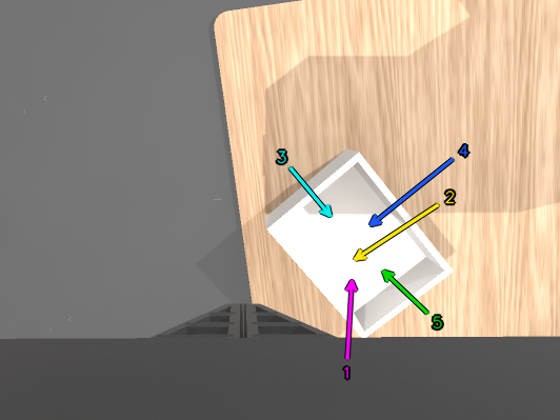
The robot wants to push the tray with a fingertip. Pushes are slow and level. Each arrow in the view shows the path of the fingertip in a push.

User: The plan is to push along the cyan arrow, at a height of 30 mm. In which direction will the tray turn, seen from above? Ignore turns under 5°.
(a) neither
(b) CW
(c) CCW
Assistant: a
